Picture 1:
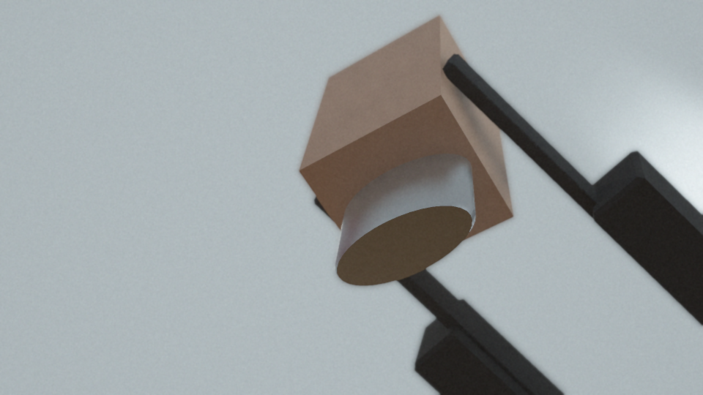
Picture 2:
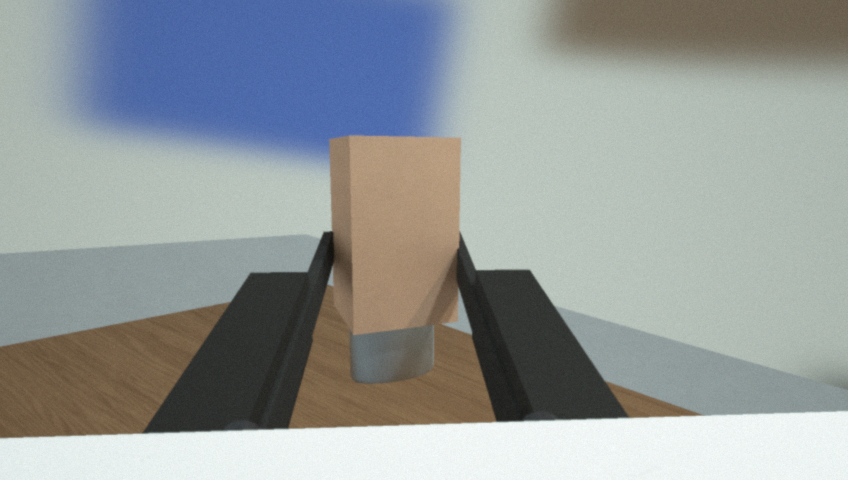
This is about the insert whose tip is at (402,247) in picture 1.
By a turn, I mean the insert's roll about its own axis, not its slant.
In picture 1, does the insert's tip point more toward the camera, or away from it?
toward
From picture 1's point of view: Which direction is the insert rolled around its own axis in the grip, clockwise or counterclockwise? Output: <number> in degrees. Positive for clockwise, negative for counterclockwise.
+17.3
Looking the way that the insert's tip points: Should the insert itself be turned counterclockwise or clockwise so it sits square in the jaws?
clockwise
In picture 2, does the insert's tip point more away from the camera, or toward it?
away
